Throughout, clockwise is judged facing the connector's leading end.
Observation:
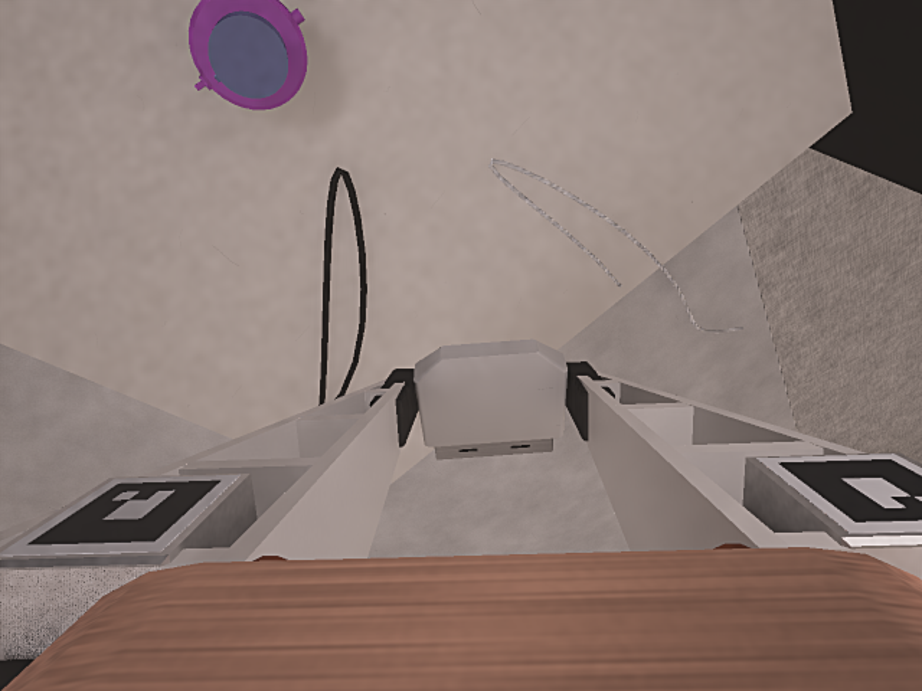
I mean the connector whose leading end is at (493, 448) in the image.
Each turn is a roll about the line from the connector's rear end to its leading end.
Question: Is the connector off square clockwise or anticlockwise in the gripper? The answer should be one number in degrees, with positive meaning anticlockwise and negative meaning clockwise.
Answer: -3

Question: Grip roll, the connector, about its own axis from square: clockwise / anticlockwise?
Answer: clockwise
